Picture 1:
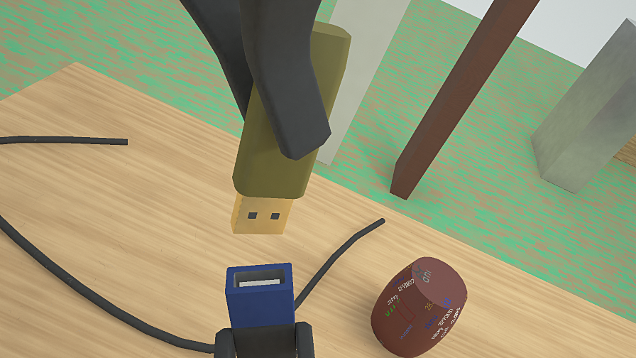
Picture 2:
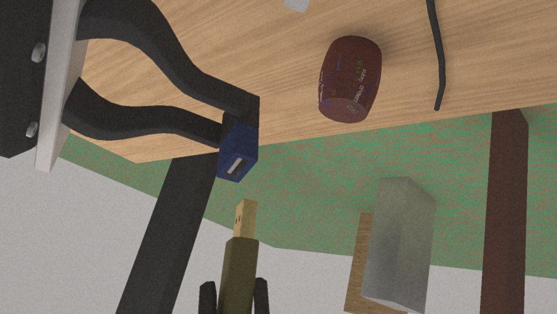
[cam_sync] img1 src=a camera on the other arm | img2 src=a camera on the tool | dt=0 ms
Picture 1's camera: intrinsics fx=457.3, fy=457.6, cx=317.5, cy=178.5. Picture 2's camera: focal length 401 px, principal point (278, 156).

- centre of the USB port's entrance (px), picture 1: (259, 277)
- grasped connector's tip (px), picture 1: (256, 228)
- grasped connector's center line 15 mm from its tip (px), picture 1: (271, 176)
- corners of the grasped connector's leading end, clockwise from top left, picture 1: (229, 221), (278, 223), (283, 235), (232, 234)
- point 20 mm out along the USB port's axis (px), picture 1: (252, 215)
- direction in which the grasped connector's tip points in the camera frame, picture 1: [-0.28, 0.82, 0.51]
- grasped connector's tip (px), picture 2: (246, 203)
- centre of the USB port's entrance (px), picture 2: (236, 168)
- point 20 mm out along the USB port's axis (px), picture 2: (233, 222)
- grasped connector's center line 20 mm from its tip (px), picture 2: (238, 267)
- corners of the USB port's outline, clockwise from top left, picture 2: (237, 157), (251, 161), (235, 179), (223, 175)
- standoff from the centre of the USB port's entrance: 12 mm
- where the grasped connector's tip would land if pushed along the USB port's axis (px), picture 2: (248, 172)
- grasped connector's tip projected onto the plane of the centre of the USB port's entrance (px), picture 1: (260, 264)
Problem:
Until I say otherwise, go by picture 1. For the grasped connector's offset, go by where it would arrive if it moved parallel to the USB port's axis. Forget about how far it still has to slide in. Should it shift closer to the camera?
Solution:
Yes
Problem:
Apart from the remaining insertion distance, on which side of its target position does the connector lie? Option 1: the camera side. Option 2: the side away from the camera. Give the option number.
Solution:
2
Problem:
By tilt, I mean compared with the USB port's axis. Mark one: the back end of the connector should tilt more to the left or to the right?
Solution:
left
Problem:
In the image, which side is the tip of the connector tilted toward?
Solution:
Left
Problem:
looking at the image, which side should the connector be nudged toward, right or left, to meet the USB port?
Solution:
left
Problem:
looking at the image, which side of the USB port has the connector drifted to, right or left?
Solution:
right
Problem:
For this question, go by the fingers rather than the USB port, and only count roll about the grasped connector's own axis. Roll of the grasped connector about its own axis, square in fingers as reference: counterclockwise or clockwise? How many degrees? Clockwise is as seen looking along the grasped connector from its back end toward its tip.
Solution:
14° clockwise
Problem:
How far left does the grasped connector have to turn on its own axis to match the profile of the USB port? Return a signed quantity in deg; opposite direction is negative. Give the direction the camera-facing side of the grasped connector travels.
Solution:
+11
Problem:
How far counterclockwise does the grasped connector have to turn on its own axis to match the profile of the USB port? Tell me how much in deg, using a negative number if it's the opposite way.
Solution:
-11
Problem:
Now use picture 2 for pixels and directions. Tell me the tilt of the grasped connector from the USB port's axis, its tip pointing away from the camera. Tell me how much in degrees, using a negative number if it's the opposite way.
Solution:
-16
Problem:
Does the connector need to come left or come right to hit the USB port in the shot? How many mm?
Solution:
Left, 4 mm
